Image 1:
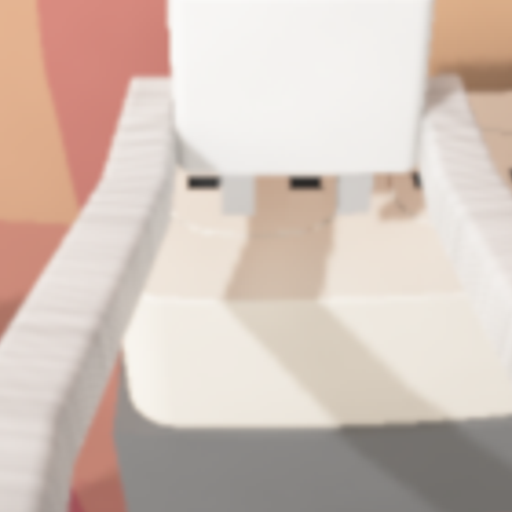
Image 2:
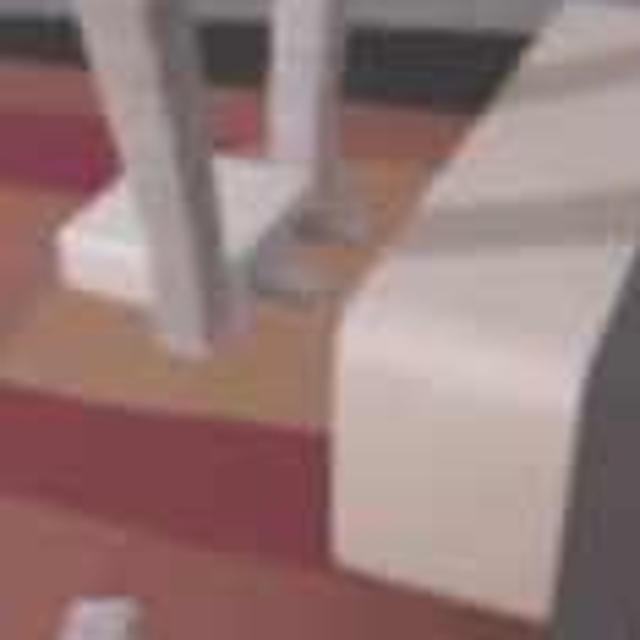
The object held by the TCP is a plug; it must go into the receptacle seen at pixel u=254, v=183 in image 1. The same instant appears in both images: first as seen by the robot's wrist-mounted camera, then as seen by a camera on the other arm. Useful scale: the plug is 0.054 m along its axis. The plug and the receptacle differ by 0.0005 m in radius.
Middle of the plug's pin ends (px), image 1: x=295, y=210
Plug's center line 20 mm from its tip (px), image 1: x=297, y=132
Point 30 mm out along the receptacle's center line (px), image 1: x=254, y=73
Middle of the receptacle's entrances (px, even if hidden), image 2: x=387, y=386
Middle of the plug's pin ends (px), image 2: x=348, y=266
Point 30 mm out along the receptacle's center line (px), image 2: x=252, y=351
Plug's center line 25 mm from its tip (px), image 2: x=235, y=240
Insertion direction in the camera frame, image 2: [0.92, 0.20, -0.33]
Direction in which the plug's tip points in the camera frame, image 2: [0.92, 0.20, -0.33]
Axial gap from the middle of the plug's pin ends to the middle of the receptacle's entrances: 11.9 mm
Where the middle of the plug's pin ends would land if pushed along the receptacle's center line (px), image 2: x=404, y=279
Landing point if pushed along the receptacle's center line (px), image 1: x=294, y=252
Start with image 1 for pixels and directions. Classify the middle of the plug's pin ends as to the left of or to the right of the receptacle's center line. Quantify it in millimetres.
8.4 mm right
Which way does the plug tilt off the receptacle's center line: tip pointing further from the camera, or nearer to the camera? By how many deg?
0°
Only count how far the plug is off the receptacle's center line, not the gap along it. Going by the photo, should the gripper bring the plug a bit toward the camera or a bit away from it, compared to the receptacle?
A bit away from the camera, 20.9 mm.
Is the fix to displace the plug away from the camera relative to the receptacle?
Yes
